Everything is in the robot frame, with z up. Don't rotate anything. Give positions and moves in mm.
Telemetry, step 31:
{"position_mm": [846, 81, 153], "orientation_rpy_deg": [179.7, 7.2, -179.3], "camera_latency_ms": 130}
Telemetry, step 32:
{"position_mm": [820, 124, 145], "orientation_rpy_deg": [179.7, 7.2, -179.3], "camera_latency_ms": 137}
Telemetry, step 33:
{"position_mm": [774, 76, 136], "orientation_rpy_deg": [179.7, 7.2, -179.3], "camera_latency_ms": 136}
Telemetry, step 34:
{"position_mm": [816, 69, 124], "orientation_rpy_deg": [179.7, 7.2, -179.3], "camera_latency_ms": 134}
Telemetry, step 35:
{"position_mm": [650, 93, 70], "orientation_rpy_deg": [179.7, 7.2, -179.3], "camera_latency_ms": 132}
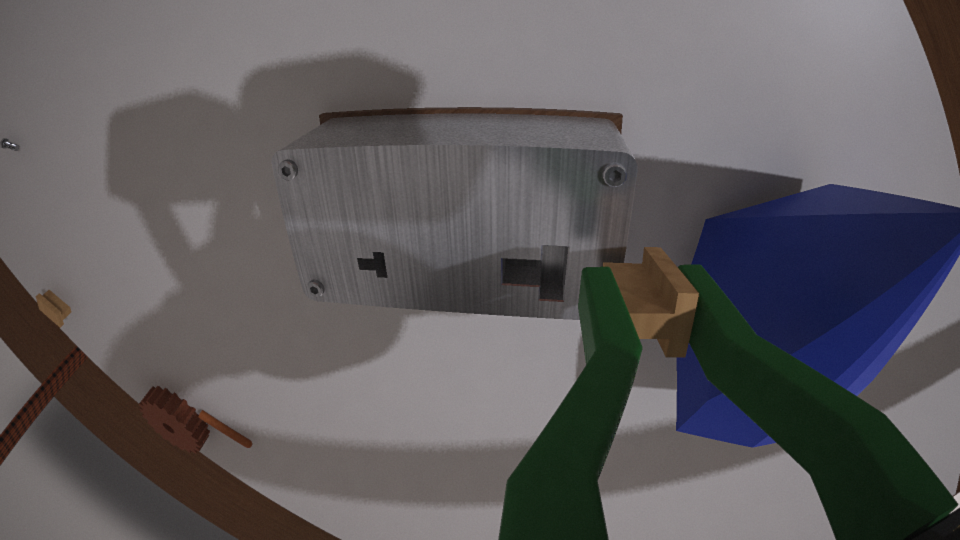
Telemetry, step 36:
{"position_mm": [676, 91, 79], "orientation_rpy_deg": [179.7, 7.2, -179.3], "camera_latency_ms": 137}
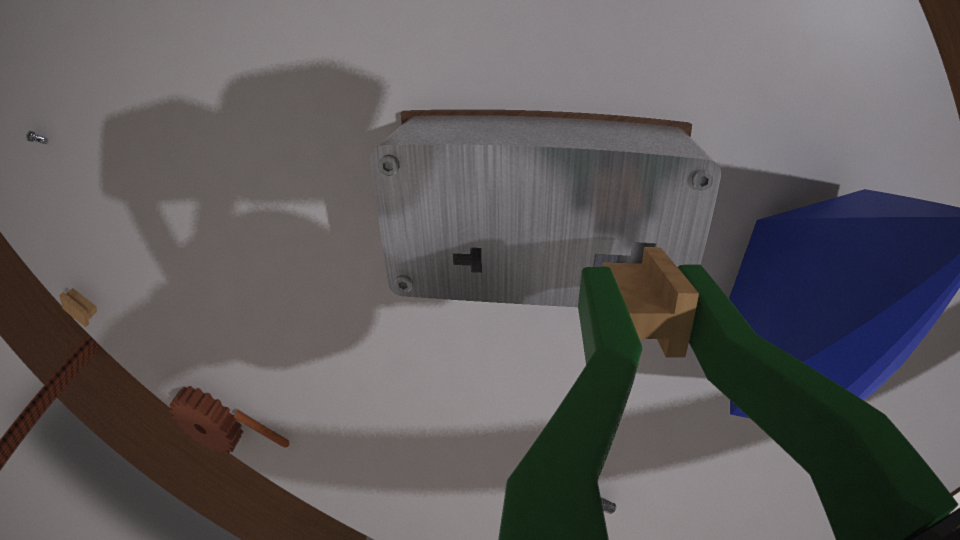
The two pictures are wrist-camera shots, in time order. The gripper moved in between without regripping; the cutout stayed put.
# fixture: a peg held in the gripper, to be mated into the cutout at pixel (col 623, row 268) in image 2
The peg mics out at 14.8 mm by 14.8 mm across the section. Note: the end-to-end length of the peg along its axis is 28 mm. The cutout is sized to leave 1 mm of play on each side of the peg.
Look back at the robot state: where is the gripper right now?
[676, 91, 79]
